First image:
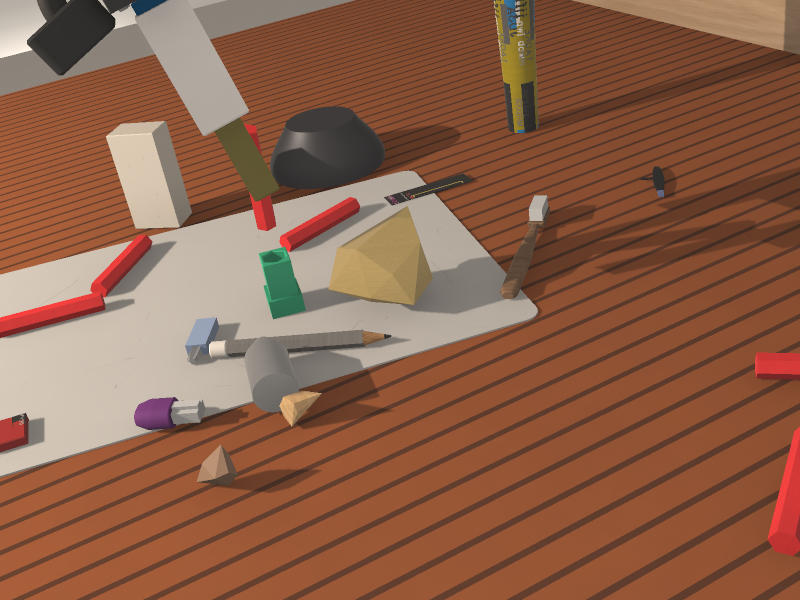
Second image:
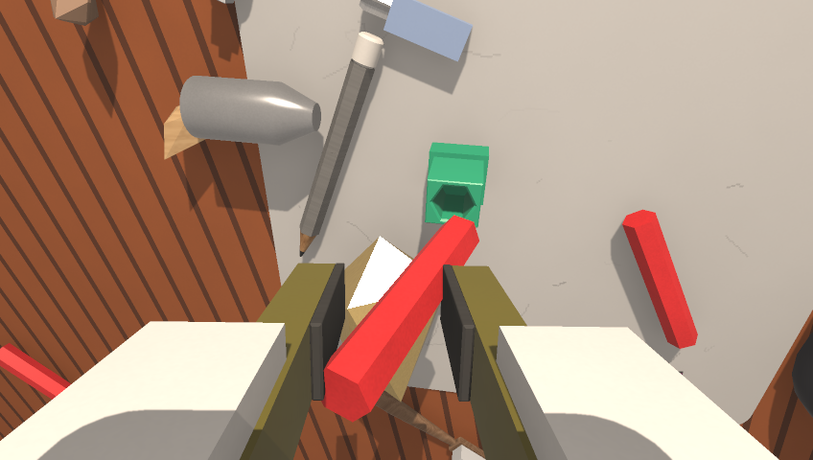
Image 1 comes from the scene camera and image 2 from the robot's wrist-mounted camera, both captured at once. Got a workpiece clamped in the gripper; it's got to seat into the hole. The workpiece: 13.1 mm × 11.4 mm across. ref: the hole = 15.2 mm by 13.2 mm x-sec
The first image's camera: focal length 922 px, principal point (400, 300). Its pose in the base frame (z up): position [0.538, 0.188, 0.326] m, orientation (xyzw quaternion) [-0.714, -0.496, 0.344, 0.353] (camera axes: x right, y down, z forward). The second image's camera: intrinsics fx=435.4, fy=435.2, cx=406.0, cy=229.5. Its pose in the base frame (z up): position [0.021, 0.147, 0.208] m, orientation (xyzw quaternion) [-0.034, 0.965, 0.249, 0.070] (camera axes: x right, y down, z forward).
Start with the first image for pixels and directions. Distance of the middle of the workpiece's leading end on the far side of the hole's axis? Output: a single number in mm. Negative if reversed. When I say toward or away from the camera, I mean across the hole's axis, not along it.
3.4
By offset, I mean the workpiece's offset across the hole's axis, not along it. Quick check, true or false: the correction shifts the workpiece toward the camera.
True
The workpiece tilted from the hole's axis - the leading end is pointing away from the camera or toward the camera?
away
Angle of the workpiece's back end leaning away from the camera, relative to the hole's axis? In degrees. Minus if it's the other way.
-16
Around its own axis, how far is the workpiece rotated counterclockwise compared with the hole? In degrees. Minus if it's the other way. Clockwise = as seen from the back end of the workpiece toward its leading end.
-7
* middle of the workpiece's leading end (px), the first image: (266, 224)
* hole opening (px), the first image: (274, 256)
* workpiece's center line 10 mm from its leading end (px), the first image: (263, 211)
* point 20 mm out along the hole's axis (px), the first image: (267, 227)
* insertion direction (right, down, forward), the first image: [0.14, 0.85, 0.51]
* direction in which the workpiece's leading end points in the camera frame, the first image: [0.06, 0.68, 0.73]
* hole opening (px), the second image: (453, 204)
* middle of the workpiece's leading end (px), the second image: (460, 233)
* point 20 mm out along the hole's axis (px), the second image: (449, 230)
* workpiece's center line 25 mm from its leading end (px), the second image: (429, 274)
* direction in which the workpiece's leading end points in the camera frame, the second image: [0.42, -0.43, 0.80]
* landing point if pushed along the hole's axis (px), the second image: (462, 205)
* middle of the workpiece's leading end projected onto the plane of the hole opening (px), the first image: (273, 253)
